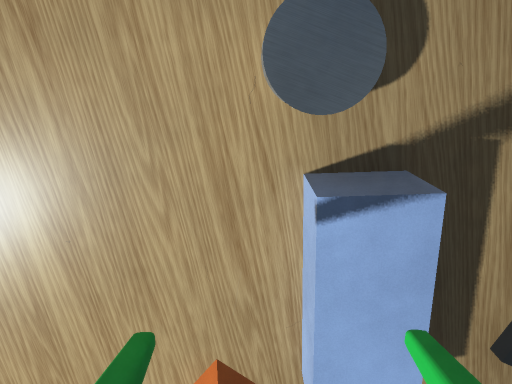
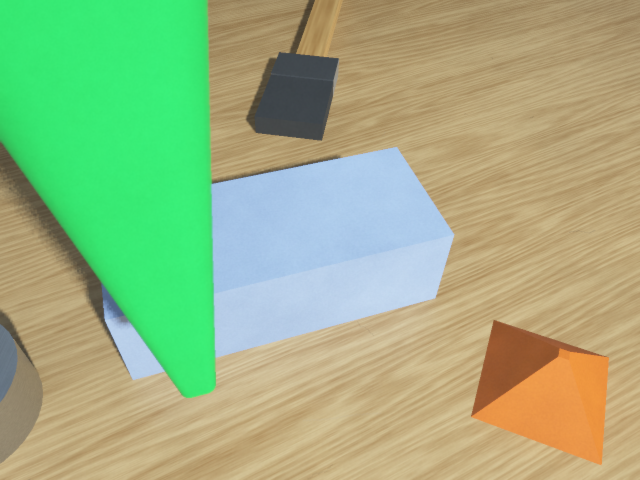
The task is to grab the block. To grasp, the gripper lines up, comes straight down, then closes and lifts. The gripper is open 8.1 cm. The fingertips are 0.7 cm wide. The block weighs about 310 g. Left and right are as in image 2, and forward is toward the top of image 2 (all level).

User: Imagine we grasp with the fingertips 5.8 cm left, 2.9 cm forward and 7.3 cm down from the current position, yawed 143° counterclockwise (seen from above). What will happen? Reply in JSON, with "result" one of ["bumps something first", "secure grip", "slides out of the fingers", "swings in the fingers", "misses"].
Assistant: {"result": "bumps something first"}
